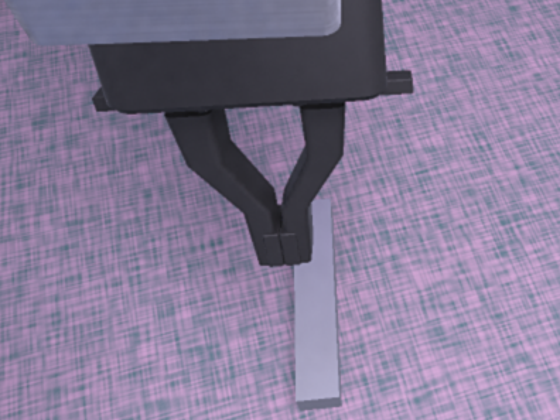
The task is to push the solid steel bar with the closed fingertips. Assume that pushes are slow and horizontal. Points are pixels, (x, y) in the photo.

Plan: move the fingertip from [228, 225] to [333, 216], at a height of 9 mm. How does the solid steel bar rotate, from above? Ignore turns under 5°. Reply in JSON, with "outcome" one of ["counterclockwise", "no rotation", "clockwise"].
{"outcome": "clockwise"}
